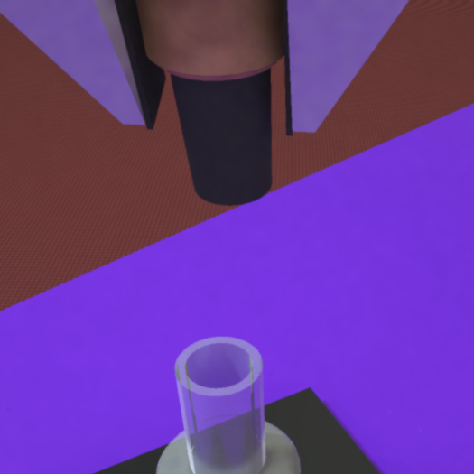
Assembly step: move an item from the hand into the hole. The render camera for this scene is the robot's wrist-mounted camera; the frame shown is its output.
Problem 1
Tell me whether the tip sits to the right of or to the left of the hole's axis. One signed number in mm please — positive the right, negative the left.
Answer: 4.4

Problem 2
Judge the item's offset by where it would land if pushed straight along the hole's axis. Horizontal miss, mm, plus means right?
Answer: 4.4 mm

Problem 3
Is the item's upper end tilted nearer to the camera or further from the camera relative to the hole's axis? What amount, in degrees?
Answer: 5 degrees nearer

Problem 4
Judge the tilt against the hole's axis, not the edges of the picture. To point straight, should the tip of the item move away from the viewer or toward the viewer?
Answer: toward

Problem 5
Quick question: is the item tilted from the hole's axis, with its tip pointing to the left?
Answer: No

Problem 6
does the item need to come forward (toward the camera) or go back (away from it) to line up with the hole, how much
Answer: back, 8.4 mm

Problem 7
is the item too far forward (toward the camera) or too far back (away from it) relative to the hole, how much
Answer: too far forward, 8.4 mm

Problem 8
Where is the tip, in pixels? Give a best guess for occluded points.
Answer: (233, 183)

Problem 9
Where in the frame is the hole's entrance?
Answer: (218, 364)

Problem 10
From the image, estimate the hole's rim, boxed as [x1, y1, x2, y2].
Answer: [185, 343, 252, 388]

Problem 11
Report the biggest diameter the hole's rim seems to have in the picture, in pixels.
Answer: 67

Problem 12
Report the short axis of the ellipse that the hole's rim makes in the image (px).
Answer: 45

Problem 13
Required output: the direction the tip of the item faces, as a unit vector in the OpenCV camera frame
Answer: [-0.01, 0.68, 0.73]

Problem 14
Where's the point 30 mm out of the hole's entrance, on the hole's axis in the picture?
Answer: (205, 222)

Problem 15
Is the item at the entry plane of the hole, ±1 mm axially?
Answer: No

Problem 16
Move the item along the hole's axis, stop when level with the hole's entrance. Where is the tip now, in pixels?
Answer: (245, 394)
